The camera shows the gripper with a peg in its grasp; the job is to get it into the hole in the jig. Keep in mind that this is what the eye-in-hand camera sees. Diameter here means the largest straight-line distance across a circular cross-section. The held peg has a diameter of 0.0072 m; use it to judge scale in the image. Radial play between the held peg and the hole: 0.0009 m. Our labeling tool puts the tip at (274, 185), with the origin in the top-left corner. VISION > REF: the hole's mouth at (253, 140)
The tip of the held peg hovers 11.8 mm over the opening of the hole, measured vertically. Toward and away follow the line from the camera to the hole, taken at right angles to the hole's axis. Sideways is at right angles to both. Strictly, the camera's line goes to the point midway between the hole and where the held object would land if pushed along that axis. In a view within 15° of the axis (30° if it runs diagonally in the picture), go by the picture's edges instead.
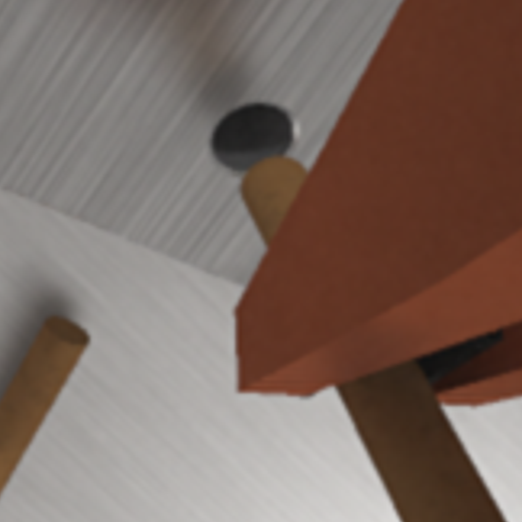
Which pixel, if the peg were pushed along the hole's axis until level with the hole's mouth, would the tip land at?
(249, 135)

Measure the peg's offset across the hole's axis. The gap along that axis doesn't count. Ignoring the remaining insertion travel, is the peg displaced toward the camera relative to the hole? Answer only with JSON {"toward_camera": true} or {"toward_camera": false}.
{"toward_camera": true}

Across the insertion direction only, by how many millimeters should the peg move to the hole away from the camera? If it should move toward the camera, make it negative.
+1 mm

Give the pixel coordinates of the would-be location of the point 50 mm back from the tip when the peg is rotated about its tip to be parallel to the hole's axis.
(419, 463)

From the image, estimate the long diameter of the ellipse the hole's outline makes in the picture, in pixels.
85 px

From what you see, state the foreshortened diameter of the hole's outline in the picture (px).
66 px
